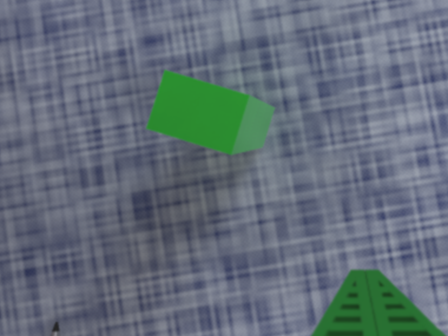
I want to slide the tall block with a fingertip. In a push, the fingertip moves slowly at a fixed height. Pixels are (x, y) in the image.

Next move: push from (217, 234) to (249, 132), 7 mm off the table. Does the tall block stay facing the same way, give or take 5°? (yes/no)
no
